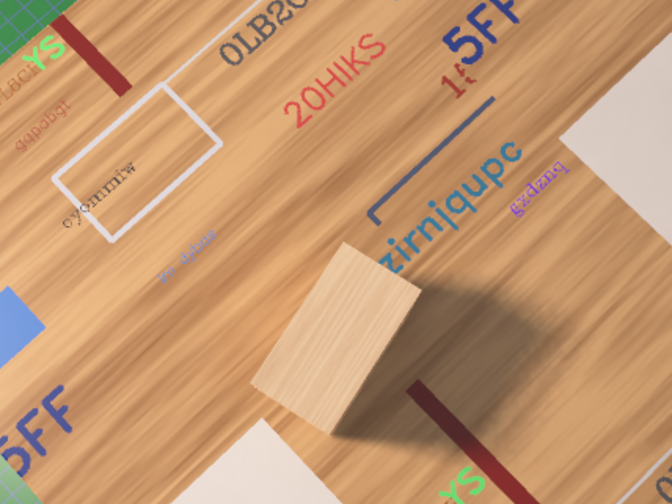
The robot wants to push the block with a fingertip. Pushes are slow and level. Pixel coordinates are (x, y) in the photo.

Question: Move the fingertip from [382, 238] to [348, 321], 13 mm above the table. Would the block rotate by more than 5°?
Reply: No.

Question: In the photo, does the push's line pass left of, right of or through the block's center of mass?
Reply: Through it

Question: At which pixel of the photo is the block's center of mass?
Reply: [336, 345]
